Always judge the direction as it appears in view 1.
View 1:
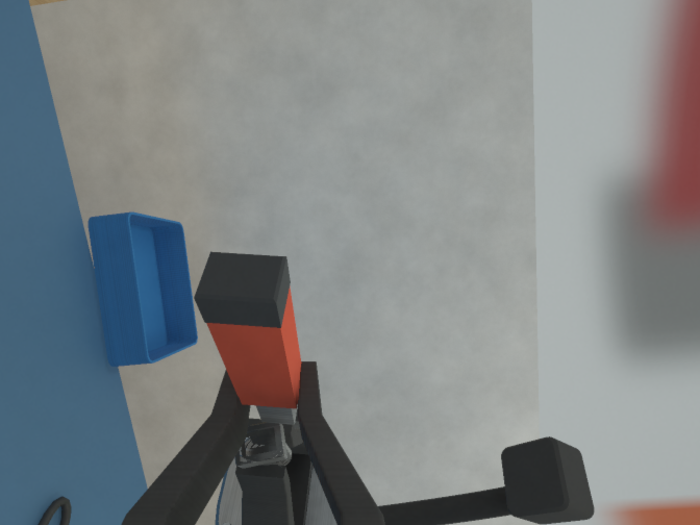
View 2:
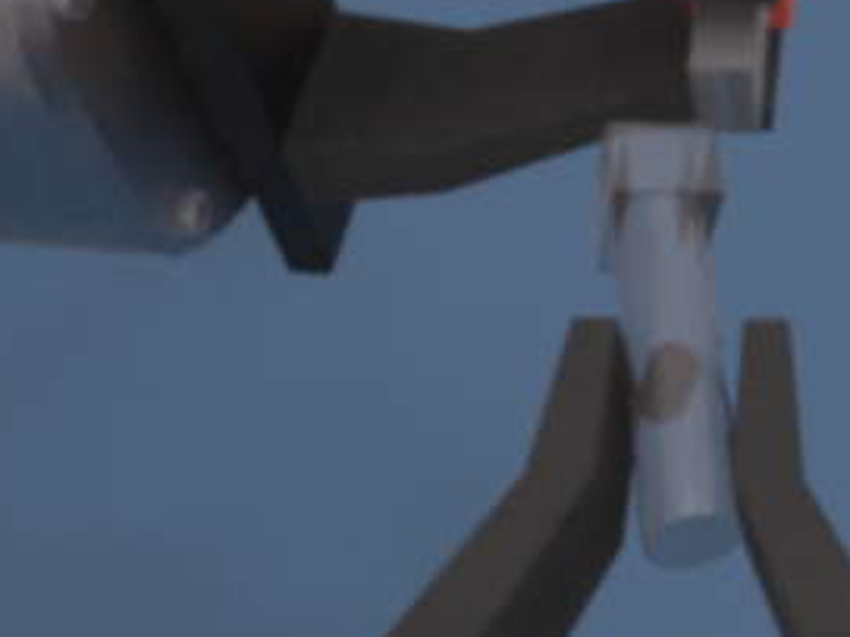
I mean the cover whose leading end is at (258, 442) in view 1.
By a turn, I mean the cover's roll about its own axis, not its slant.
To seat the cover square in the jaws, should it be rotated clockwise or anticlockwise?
clockwise
